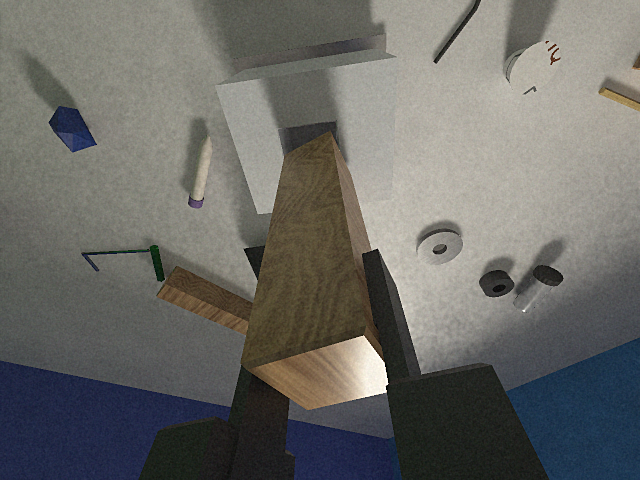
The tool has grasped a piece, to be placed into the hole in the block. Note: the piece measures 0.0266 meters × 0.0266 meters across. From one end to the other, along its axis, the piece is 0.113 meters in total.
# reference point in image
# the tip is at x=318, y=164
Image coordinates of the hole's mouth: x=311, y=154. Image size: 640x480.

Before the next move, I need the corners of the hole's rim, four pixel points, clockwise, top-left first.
x=277, y=129, x=335, y=121, x=340, y=176, x=289, y=182
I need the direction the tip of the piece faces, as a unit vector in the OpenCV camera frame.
[-0.03, -0.62, 0.78]
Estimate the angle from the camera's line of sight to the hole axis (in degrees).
21.1°
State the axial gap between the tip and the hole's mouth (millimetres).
2.6 mm
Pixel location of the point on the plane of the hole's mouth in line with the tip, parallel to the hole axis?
x=318, y=162
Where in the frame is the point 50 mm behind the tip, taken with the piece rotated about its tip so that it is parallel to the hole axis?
x=317, y=215
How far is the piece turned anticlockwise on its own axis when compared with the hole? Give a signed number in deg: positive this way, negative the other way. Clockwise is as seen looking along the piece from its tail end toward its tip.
+19.6
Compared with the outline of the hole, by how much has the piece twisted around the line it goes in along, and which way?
Anticlockwise, 19.6°.
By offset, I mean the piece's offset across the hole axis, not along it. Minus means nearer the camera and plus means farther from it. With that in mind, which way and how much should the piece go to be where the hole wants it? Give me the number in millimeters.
-4.1 mm
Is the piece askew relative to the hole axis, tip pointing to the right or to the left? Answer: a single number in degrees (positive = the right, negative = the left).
-1.8
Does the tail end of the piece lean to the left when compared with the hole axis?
No
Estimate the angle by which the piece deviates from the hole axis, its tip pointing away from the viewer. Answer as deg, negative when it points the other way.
+0.4
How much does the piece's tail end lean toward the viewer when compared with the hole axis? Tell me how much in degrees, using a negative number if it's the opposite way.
+0.4
